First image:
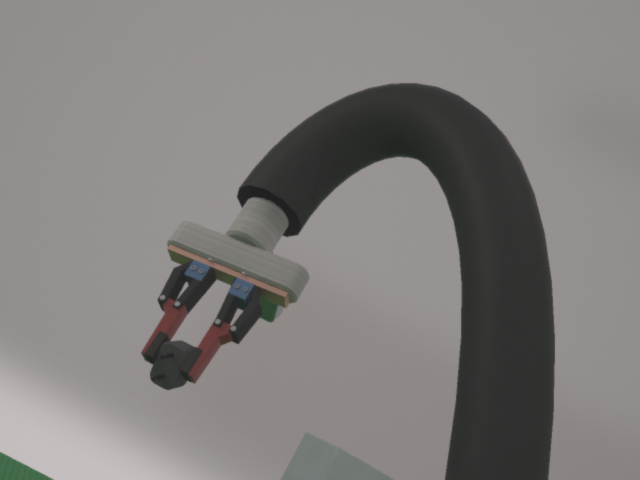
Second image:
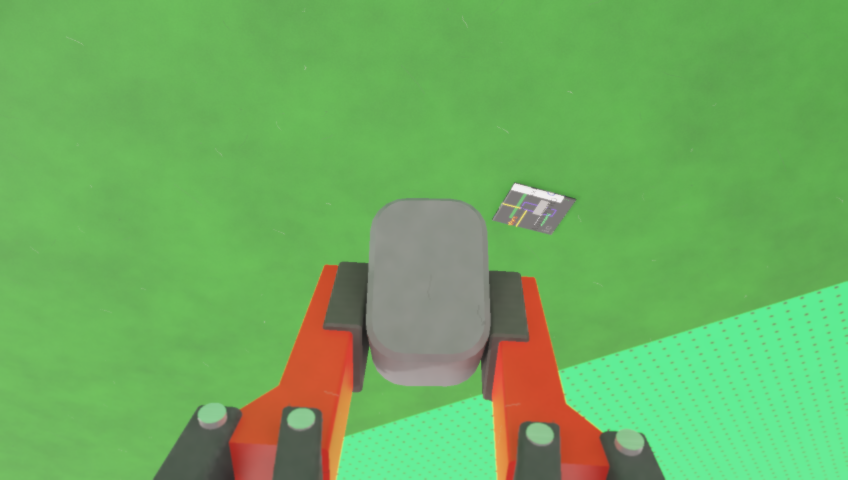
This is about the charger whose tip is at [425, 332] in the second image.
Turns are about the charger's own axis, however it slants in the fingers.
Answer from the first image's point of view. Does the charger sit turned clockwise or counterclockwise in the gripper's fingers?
clockwise

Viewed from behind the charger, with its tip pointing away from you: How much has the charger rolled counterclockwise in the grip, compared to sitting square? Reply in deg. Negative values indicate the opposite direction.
3

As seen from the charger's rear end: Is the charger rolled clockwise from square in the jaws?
no
